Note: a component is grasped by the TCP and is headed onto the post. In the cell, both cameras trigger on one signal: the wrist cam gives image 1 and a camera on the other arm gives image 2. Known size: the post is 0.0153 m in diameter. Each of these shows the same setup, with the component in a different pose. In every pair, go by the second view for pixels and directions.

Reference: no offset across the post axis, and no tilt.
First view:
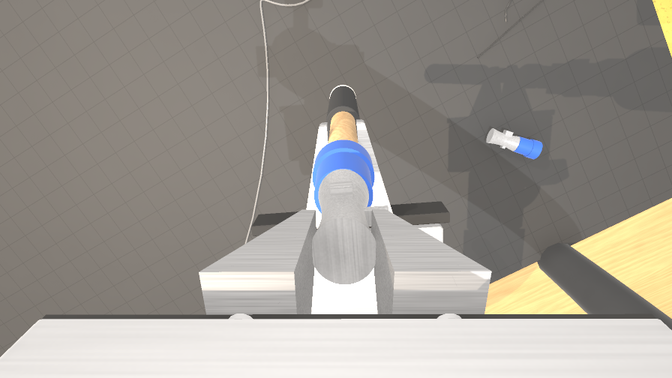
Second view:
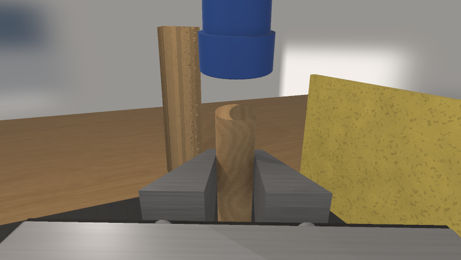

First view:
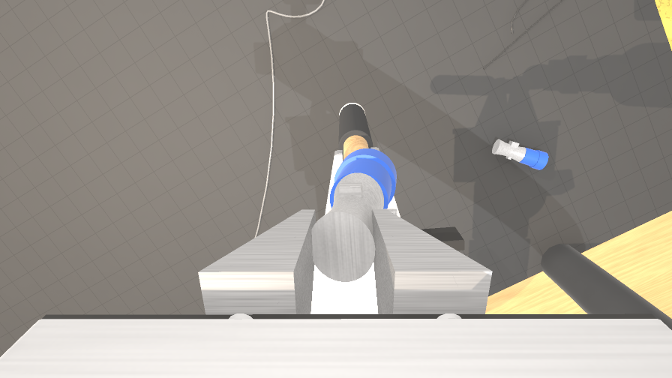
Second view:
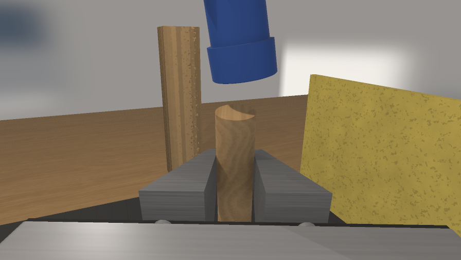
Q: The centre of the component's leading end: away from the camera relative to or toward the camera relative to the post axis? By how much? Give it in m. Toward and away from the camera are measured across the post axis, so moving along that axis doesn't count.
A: 0.0096 m away

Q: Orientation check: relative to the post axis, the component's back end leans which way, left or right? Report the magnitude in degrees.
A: 9.1° left

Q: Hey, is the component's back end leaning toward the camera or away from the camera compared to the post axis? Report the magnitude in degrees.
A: 4.9° away
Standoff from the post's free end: 0.0108 m
